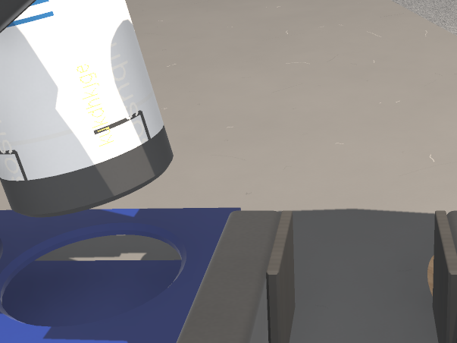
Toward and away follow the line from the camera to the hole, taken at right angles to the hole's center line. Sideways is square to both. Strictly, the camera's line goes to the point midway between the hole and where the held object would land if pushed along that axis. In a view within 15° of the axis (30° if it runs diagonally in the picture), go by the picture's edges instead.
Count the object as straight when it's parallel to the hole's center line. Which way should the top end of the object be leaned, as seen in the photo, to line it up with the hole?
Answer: Right

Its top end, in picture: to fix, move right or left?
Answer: right

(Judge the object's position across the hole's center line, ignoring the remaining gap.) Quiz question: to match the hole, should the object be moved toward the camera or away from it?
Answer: Toward it

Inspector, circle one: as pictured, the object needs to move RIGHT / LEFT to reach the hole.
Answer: Left

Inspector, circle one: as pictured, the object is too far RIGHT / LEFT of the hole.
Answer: Right

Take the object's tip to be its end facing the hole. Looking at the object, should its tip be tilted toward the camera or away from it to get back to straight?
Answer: away

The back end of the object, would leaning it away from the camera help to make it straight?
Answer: No
